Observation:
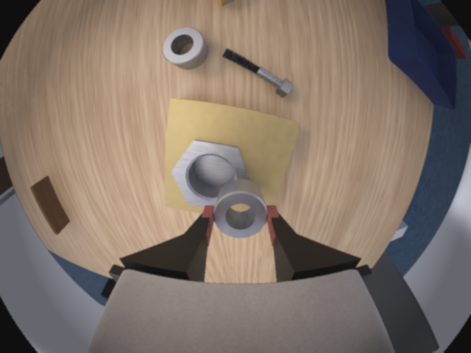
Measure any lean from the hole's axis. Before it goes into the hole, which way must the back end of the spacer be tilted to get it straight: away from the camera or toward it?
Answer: The back end must be tilted 8° away from the camera.
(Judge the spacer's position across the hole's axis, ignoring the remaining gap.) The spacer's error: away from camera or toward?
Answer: Away from the camera.
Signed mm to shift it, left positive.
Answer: 26.1 mm
